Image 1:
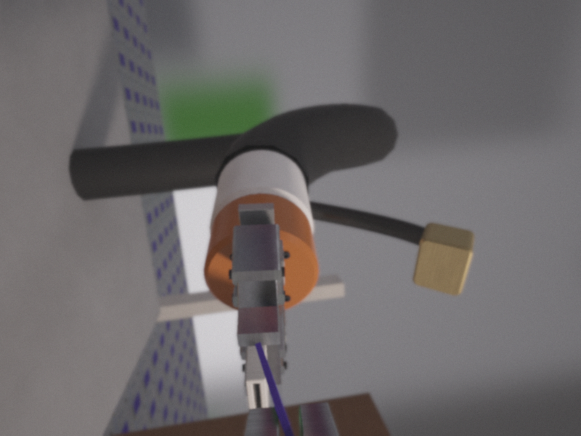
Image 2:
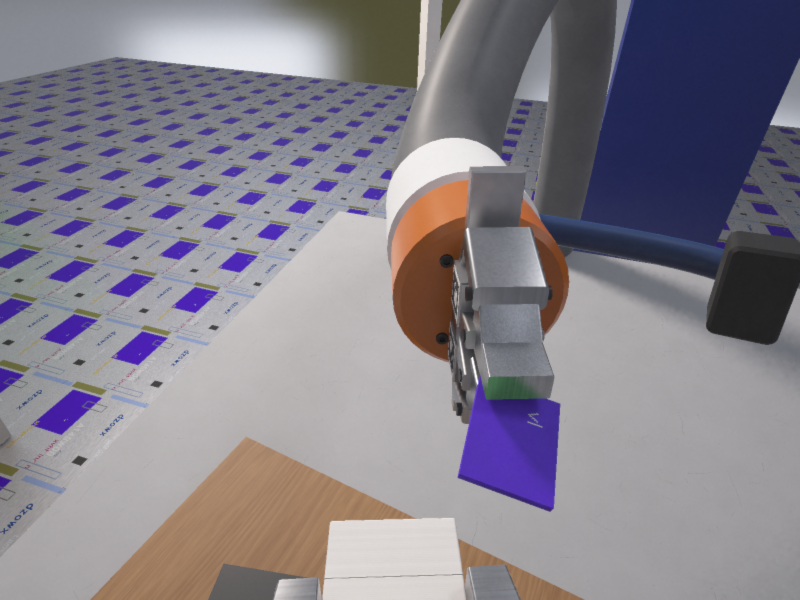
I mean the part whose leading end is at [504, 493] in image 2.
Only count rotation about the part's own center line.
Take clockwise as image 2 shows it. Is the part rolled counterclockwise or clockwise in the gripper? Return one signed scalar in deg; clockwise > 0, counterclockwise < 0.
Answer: 14.3
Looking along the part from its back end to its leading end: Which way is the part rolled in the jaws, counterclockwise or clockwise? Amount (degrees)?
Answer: 14.3 degrees counterclockwise
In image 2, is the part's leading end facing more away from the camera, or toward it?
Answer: toward
